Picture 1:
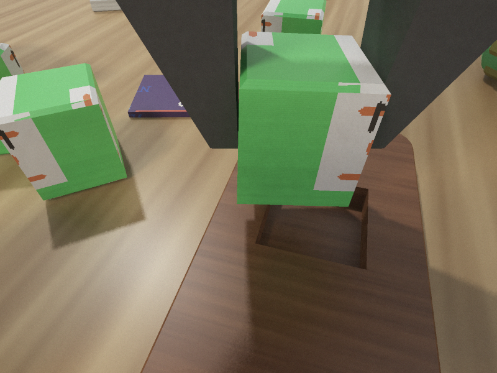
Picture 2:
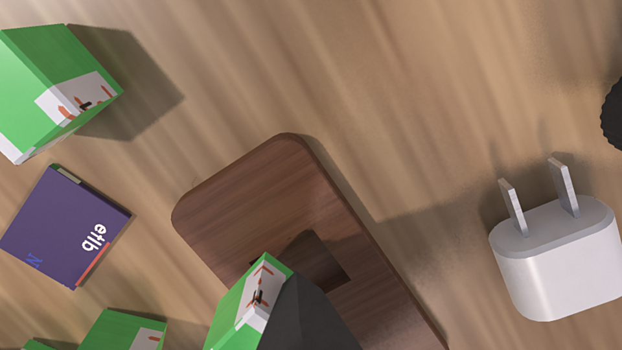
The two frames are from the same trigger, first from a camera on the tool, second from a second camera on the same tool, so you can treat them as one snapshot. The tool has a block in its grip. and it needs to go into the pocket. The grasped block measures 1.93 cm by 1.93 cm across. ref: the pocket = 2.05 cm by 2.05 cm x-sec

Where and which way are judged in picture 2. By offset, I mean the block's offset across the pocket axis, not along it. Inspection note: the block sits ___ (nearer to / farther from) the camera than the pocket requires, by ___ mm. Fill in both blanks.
Farther from, 2.7 mm
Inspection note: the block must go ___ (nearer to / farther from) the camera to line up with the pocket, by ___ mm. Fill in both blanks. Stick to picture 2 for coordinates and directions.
Nearer to, 2.7 mm
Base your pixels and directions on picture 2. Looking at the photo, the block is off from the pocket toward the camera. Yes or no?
No
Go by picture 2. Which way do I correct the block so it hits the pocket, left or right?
right
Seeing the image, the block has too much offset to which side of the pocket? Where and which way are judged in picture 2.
The left
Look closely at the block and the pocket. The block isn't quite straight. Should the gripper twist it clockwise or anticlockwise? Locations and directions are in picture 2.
clockwise
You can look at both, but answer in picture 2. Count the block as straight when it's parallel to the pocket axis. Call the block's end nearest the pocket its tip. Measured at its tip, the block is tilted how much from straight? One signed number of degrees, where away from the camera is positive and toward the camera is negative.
+3.2°
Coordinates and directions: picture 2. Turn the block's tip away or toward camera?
toward
